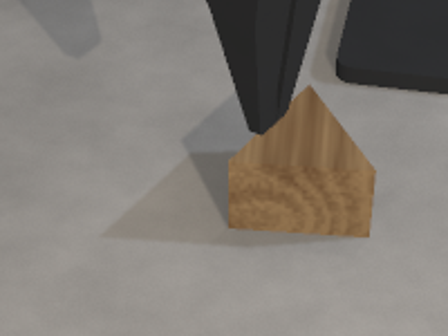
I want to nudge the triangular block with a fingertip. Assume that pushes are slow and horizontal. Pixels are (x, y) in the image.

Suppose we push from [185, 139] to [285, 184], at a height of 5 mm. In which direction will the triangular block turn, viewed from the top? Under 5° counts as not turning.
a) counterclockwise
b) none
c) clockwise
b
